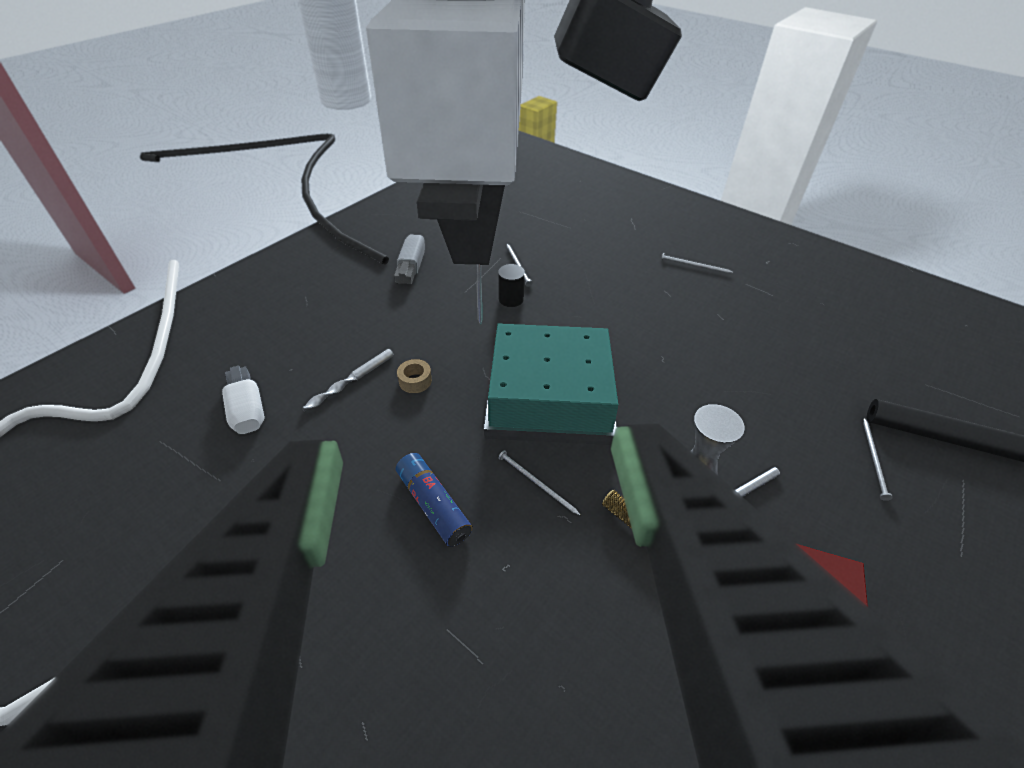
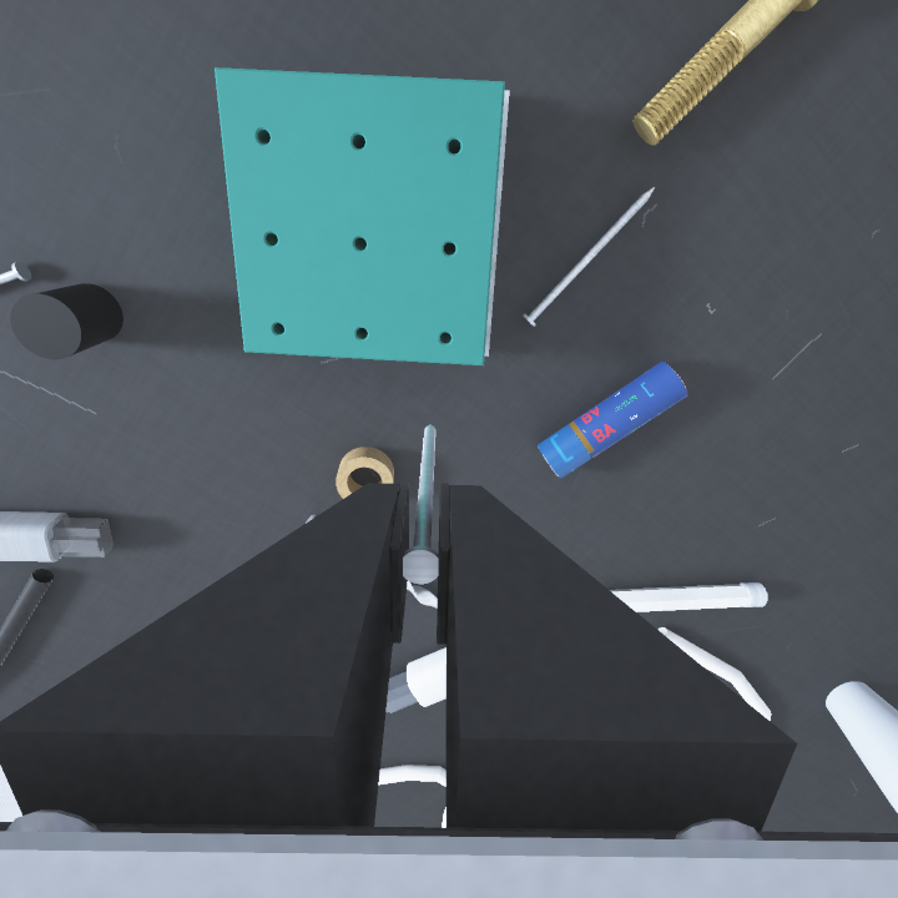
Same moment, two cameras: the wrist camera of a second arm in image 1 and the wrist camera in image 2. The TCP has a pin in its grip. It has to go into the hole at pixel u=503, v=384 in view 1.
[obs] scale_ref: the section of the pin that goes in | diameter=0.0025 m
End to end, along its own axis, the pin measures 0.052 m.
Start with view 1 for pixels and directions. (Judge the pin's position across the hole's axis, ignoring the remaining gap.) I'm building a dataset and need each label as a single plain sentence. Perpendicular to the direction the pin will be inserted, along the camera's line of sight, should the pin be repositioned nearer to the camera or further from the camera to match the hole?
It should be repositioned nearer to the camera.
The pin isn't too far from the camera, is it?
Yes, it is.
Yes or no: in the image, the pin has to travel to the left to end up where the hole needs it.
No
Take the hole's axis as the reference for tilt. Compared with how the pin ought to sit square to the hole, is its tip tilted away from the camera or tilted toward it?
Away from the camera
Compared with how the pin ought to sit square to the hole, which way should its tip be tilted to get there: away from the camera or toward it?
Toward it
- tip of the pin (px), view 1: (480, 324)
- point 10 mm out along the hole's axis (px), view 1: (503, 370)
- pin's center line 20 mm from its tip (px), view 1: (479, 290)
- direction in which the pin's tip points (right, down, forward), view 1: [-0.02, 0.73, 0.69]
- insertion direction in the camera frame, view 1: [-0.02, 0.76, 0.65]
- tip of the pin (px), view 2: (430, 424)
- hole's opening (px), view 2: (445, 338)
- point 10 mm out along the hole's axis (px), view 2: (443, 346)
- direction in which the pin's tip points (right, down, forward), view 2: [-0.01, -0.40, 0.92]
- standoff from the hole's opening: 36.9 mm
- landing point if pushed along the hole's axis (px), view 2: (439, 378)
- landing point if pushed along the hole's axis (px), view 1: (481, 382)
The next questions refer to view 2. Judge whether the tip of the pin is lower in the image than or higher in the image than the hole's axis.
lower
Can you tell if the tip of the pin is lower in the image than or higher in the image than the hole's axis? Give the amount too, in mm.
11.4 mm lower
